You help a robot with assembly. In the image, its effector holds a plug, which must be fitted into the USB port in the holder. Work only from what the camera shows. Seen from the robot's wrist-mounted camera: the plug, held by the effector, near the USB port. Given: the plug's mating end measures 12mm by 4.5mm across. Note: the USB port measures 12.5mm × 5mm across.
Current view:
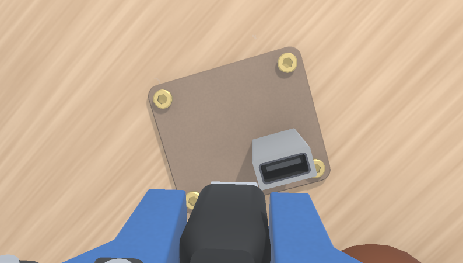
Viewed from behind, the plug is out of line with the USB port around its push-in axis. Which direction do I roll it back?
Counterclockwise

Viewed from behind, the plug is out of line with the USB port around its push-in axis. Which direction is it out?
Clockwise

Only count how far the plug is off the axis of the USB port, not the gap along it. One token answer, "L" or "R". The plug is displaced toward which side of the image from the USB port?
L

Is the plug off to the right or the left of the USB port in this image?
The left

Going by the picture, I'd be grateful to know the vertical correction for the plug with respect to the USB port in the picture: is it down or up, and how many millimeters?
Up, 4.1 mm

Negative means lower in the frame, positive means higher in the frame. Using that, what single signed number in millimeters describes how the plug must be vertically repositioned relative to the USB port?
+4.1 mm
